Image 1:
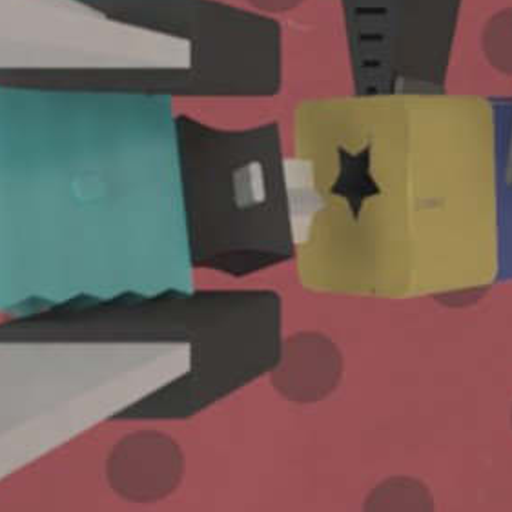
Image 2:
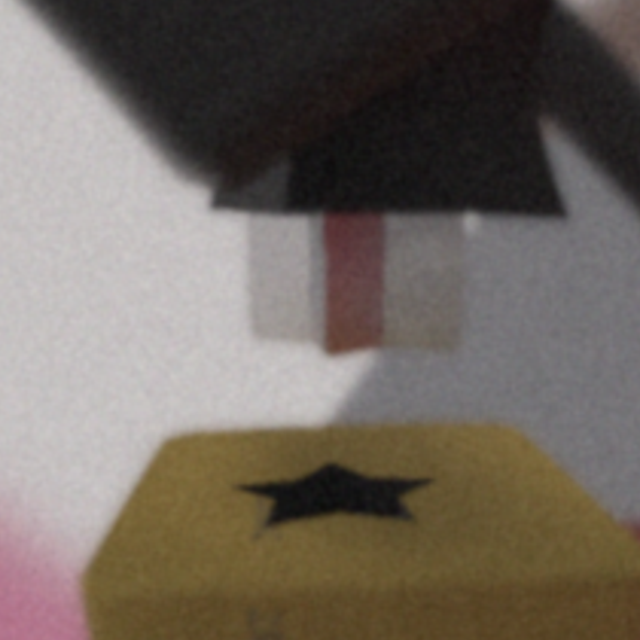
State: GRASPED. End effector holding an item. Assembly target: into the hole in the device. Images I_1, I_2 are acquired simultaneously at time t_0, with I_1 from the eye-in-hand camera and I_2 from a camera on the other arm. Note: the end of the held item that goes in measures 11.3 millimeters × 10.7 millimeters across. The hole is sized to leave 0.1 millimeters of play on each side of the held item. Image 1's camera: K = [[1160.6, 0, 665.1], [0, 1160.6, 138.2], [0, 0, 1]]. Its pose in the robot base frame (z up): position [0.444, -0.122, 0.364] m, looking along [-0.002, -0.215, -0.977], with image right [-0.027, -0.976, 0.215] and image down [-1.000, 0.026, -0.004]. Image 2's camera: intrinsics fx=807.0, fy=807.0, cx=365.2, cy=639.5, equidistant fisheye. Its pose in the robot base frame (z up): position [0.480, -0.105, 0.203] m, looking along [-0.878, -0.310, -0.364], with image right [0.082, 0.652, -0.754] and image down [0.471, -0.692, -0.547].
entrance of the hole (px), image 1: [354, 179]
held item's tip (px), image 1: [301, 200]
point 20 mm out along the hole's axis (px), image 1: [228, 186]
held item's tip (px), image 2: [362, 337]
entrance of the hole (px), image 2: [336, 492]
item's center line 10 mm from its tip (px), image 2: [361, 150]
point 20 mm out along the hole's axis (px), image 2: [330, 103]
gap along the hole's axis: 7.8 mm
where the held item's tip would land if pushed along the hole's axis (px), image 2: [362, 477]
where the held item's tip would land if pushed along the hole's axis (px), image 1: [347, 197]
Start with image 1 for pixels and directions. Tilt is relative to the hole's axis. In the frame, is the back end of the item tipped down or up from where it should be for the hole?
up
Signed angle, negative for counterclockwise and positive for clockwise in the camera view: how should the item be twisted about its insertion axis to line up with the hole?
15°
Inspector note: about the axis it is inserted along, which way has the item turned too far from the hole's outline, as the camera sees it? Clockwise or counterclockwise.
counterclockwise
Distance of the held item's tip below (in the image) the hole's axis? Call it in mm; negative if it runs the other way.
2.5
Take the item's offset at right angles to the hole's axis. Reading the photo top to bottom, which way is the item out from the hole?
Toward the bottom
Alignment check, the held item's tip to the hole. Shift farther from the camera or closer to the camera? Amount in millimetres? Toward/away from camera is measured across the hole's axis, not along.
closer, 1.7 mm
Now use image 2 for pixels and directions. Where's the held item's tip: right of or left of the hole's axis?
right
